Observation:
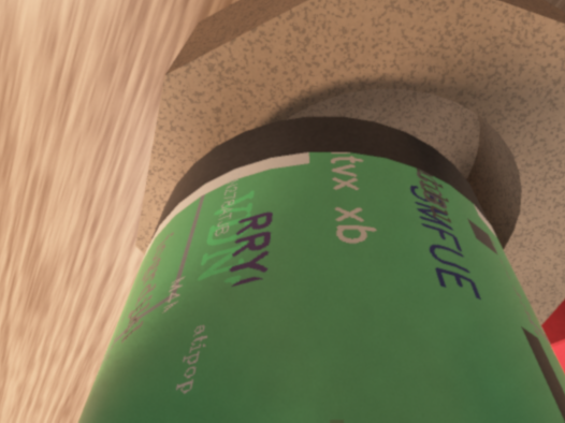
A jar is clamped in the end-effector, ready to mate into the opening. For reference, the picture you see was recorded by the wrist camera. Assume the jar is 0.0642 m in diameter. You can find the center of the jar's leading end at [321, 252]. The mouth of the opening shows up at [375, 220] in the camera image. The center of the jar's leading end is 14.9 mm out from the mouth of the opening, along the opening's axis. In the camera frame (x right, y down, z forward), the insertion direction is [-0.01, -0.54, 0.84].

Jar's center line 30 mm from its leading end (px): [326, 390]
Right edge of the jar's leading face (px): [470, 236]
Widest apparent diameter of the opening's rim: 290 px
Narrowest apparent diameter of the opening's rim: 225 px
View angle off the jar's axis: 43°
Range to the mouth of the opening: 11.5 cm
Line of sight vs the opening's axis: 40°
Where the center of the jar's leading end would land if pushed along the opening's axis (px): [319, 207]
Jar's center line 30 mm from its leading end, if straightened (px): [326, 390]
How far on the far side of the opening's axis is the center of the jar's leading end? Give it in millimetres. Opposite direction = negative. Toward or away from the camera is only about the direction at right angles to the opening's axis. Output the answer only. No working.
-5.7
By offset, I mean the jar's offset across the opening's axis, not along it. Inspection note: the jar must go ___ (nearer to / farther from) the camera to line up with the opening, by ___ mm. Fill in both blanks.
Farther from, 5.7 mm
